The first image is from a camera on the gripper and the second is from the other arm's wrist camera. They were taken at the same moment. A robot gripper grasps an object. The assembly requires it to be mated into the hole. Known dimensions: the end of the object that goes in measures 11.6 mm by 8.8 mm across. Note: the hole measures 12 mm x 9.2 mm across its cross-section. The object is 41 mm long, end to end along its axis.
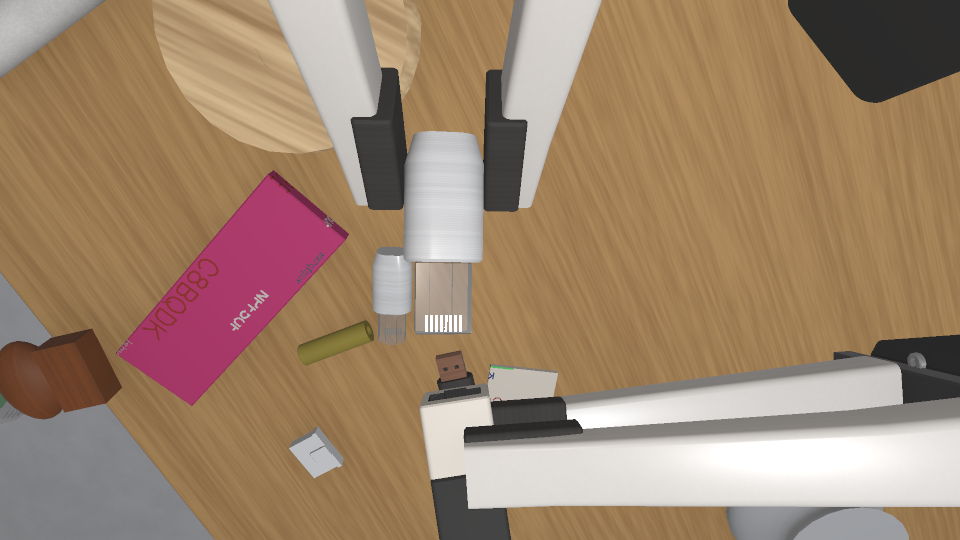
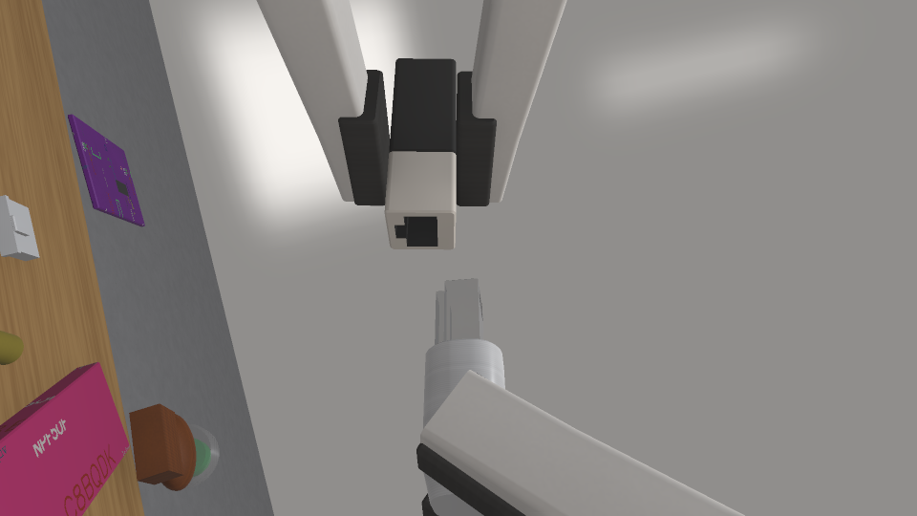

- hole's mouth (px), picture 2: (421, 232)
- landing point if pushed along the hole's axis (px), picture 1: (452, 403)
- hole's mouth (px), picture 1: (454, 394)
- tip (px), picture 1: (442, 332)
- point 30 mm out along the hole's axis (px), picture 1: (435, 264)
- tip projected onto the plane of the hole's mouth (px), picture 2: (463, 232)
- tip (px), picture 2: (464, 295)
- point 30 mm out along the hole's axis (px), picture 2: (416, 364)
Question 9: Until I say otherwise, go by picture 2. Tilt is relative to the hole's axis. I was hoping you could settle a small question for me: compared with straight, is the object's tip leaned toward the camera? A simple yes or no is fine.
No
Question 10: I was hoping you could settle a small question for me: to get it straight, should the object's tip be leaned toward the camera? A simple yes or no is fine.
Yes
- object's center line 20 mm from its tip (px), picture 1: (443, 238)
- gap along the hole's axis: 15 mm
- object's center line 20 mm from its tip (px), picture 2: (465, 384)
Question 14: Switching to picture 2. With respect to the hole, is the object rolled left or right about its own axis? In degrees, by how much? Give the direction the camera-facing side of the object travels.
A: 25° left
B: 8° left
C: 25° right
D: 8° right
B
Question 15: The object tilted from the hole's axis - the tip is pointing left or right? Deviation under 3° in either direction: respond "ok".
ok
